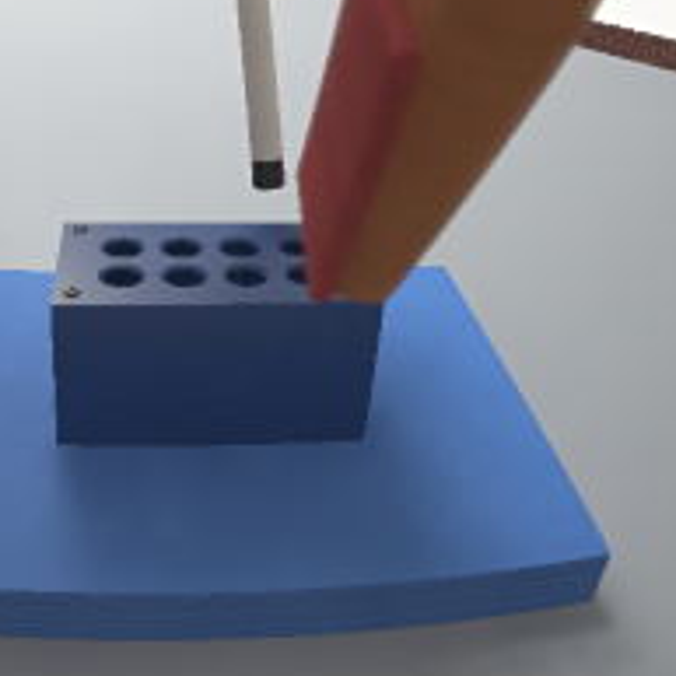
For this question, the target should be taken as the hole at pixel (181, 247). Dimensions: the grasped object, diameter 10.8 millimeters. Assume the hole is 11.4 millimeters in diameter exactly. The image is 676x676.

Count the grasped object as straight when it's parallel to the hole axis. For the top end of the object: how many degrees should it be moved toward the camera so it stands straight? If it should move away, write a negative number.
+14°

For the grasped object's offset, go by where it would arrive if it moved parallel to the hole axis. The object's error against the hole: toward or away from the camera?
Away

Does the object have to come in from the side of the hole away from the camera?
Yes

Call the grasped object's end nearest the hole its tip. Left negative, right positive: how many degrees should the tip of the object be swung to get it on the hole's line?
-7°

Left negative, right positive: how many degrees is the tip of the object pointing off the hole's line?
7°

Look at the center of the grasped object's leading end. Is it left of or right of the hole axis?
Right

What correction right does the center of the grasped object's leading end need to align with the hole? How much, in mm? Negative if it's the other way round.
-27
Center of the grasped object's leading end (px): (269, 187)
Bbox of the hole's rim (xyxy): [162, 238, 200, 256]
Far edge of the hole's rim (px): (182, 238)
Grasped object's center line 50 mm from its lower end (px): (256, 35)
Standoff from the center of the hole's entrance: 6 mm
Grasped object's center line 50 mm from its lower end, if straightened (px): (276, 39)
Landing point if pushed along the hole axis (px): (268, 203)
